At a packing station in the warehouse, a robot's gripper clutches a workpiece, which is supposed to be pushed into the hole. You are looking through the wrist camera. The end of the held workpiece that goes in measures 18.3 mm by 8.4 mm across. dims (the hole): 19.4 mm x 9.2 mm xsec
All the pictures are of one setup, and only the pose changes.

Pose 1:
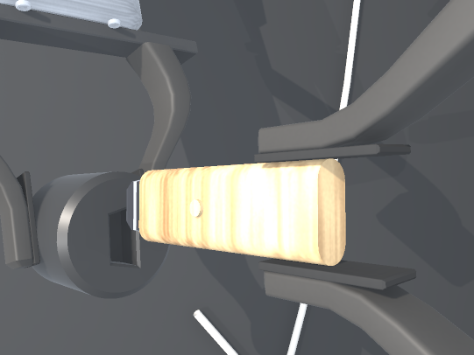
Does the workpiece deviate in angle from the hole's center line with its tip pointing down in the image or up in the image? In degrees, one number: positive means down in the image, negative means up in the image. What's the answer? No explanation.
0

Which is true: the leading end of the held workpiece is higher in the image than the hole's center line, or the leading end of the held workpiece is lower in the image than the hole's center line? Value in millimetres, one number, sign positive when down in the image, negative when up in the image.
-10

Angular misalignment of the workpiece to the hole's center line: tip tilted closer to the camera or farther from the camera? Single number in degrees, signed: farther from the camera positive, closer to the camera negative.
0

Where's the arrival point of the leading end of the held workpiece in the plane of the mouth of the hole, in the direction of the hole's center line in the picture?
(125, 204)

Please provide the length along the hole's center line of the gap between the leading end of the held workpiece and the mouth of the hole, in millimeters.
5 mm

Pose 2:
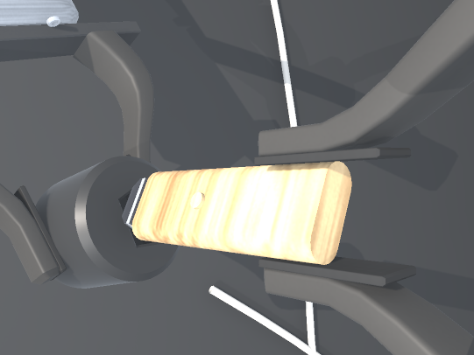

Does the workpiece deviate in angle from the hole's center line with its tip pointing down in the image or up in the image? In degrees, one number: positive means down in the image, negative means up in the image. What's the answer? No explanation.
-10

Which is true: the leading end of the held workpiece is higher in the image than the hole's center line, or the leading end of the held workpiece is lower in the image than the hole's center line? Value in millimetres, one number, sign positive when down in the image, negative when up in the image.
-4

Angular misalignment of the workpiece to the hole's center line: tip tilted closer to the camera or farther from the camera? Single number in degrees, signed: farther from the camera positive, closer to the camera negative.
+6

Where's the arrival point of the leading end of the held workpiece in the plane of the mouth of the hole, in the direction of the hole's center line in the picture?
(130, 206)

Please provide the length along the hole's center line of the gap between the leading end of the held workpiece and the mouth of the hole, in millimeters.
2 mm
